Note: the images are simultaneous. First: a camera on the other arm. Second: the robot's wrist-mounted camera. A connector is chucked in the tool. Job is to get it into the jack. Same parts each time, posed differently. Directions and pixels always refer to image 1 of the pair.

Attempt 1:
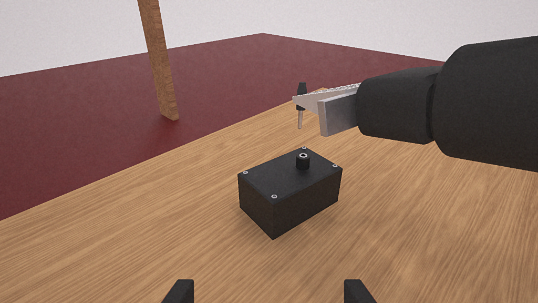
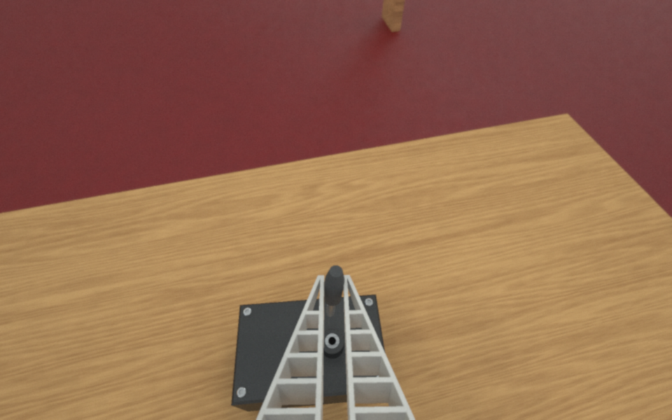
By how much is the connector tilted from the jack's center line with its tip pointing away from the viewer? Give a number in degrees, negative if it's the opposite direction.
-6
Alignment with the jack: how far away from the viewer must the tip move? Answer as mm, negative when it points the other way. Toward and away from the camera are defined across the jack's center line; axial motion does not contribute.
-5
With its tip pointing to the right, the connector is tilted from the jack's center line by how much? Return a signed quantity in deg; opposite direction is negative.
0
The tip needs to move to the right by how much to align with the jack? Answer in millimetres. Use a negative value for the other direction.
5
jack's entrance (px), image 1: (303, 155)
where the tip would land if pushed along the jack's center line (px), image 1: (298, 152)

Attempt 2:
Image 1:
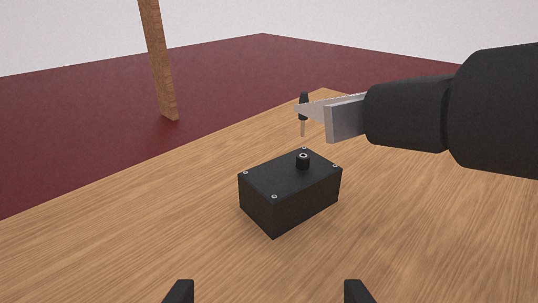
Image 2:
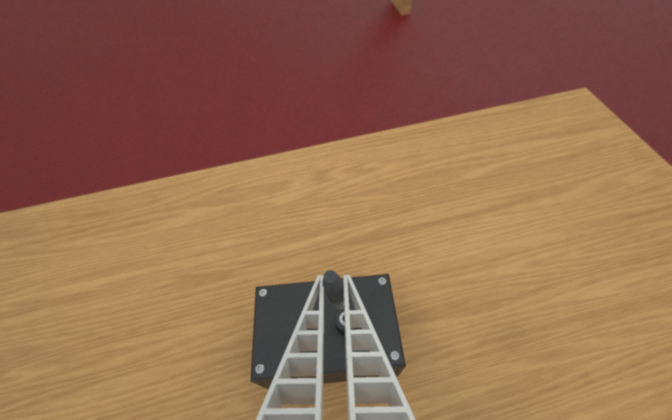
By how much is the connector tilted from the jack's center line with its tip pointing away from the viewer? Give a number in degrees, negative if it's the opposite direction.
4
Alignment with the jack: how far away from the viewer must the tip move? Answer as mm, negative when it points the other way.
1
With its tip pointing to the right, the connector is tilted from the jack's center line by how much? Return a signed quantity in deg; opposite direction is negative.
1
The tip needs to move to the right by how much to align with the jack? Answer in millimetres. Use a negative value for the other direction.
2
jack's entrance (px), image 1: (303, 155)
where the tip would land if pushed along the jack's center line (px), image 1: (301, 155)

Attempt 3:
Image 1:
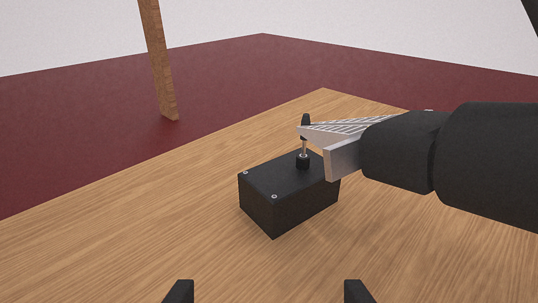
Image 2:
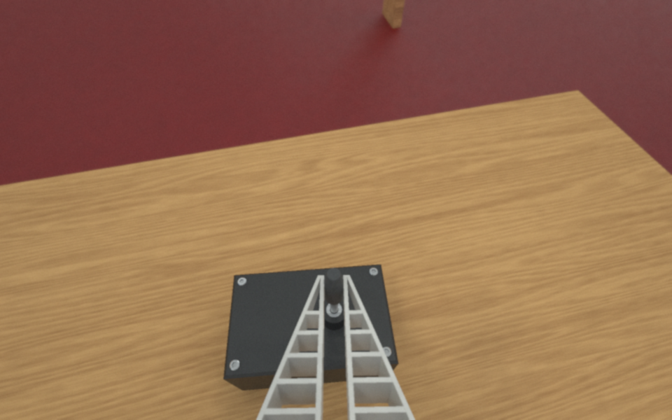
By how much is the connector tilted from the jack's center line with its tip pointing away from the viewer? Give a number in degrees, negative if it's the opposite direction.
0
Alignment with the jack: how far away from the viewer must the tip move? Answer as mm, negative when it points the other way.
0
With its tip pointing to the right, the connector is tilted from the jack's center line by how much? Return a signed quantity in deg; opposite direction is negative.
0
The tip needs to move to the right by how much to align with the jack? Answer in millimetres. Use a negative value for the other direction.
0
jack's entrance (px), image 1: (303, 155)
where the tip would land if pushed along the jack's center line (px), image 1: (303, 155)

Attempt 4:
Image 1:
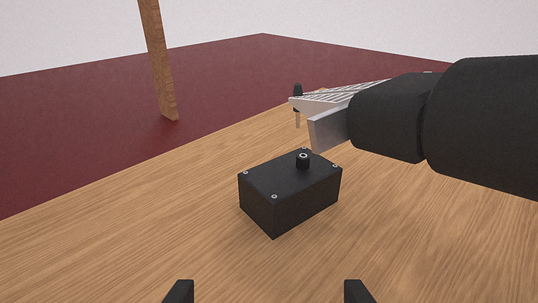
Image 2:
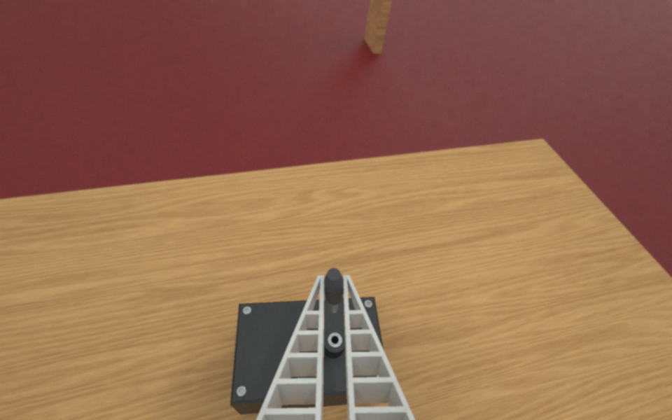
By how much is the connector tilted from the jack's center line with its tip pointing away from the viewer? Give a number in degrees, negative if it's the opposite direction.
5
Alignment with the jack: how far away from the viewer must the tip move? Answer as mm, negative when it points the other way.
-3
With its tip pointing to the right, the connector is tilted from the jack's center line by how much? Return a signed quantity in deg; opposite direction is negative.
3
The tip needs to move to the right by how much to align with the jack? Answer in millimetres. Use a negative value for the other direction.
7
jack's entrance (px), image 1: (303, 155)
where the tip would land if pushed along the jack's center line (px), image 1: (296, 153)

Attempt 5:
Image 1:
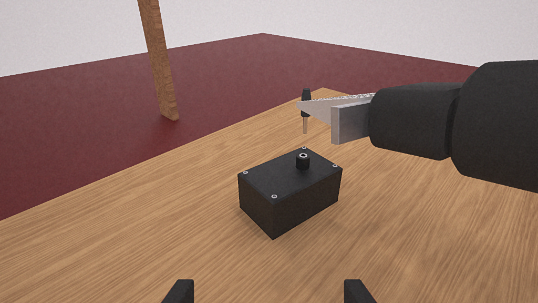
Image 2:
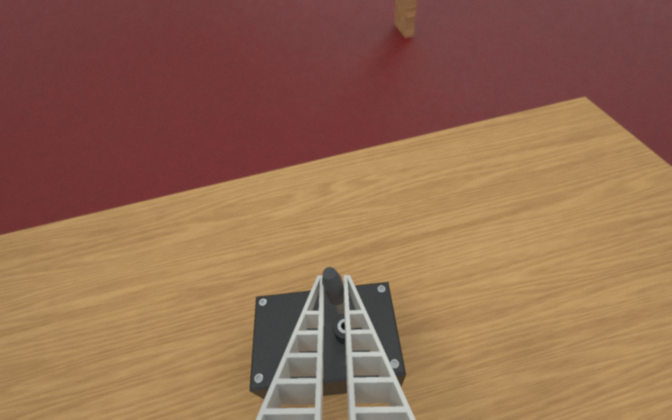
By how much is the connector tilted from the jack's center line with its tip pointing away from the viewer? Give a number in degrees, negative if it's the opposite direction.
1
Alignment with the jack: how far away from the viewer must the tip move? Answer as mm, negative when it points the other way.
0
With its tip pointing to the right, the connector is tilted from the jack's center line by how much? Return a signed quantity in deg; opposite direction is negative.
2
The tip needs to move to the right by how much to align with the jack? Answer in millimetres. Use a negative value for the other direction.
0
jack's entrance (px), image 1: (303, 155)
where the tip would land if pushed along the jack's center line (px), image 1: (303, 155)
